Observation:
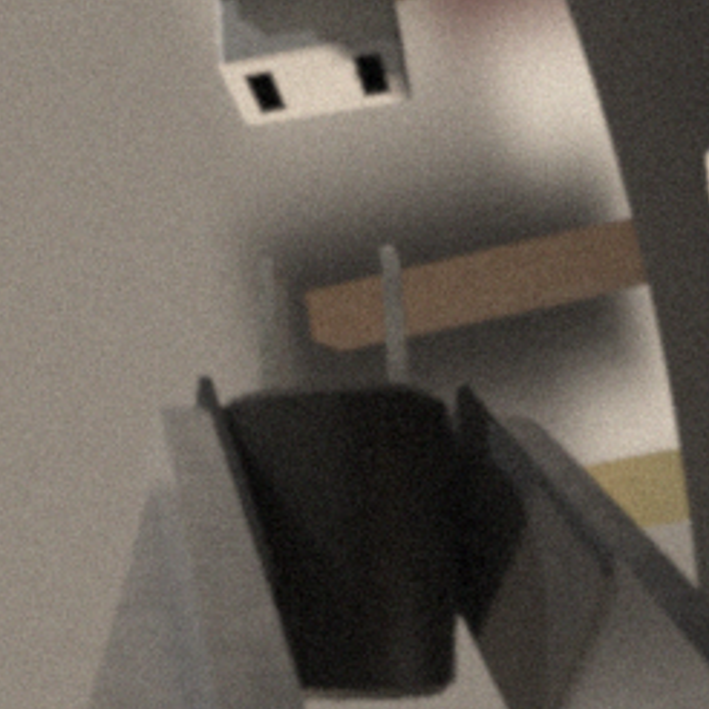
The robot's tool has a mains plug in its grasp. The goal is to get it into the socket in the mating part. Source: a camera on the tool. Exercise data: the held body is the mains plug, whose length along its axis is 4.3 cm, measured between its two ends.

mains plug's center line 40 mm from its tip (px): (339, 658)
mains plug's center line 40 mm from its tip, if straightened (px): (341, 657)

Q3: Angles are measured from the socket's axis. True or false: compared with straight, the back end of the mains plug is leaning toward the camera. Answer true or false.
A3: false

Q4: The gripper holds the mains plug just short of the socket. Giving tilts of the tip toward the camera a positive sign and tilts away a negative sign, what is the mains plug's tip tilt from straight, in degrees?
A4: +5°
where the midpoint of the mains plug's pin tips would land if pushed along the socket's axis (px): (315, 82)
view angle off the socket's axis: 53°
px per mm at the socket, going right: 8.6

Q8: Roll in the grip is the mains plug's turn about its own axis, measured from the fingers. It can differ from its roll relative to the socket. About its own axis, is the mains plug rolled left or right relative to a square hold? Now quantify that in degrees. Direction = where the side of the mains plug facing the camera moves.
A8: left, 27°
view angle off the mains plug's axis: 69°
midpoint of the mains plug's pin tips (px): (330, 263)
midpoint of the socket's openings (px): (318, 83)
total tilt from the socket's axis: 5°
